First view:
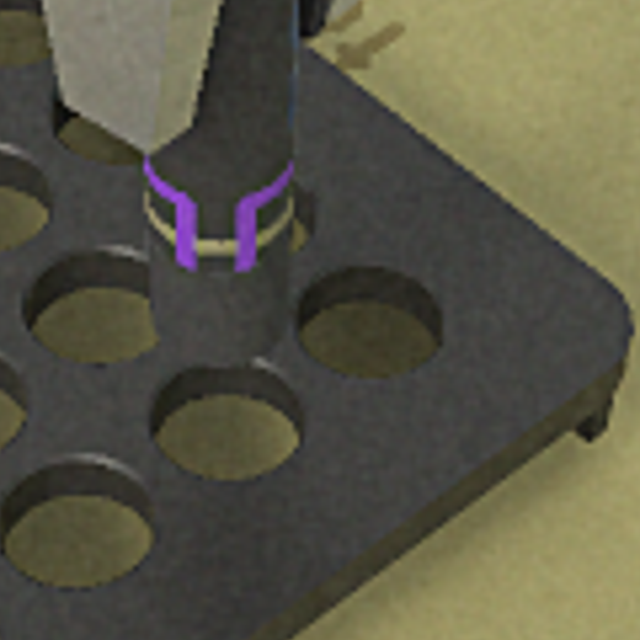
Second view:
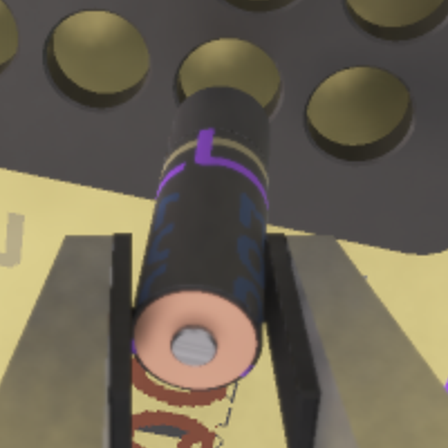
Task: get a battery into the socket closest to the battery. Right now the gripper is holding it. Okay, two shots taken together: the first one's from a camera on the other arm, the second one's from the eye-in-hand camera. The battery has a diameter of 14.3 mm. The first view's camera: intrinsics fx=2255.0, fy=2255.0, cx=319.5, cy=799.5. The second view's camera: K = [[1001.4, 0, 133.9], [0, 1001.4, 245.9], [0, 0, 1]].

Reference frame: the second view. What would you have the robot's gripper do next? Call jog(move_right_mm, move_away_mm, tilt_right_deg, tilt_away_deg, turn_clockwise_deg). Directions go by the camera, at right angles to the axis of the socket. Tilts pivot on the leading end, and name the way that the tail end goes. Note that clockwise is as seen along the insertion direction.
jog(0.5, 0.7, 1, 0, 0)
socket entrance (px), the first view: [227, 415]
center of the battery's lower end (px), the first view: [220, 315]
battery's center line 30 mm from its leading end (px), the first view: [218, 94]
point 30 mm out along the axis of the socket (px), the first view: [229, 217]
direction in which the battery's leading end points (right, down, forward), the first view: [-0.03, 0.49, 0.87]
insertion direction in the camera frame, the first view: [-0.04, 0.50, 0.87]
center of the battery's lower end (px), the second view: [221, 129]
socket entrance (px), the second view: [228, 89]
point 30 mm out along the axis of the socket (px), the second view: [219, 181]
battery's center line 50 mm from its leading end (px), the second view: [194, 341]
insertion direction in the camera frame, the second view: [0.12, -0.54, 0.83]
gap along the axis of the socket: 15.9 mm
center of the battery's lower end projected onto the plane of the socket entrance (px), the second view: [225, 85]
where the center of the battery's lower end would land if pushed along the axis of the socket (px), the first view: [220, 415]

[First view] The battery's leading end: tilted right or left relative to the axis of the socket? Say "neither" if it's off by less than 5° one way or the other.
neither

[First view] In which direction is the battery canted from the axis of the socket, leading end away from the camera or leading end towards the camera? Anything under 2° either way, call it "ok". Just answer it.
ok
